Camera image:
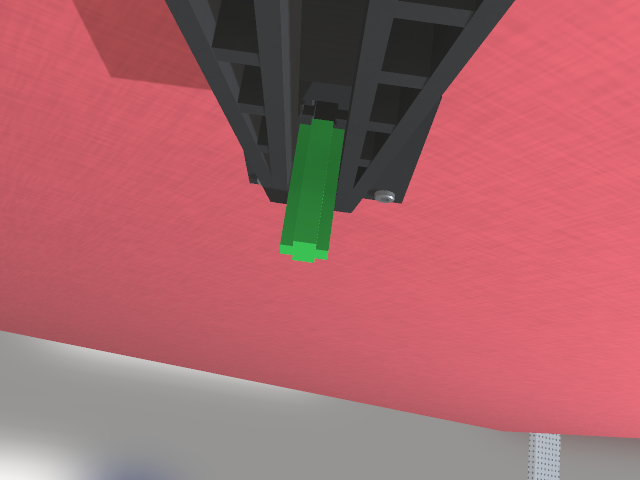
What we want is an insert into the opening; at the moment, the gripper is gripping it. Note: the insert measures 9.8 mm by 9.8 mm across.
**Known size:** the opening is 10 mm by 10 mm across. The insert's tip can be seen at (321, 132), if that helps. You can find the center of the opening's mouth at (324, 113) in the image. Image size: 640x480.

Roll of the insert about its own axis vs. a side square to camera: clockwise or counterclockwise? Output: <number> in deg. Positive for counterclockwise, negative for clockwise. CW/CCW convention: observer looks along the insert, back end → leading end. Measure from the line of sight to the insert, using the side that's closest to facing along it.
1.5
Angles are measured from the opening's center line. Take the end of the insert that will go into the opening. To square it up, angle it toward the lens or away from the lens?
Toward the lens
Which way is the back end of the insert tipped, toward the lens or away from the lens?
Toward the lens
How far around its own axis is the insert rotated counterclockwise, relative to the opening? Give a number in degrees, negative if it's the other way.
-1.0
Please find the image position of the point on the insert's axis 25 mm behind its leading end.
(306, 234)
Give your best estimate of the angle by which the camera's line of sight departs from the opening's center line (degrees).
62.0°
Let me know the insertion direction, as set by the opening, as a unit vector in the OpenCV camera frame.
[0.14, -0.94, 0.31]
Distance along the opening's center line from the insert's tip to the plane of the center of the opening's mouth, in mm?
4.6 mm
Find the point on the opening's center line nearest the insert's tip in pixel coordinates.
(321, 132)
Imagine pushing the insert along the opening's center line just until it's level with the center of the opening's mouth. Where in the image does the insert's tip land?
(324, 113)
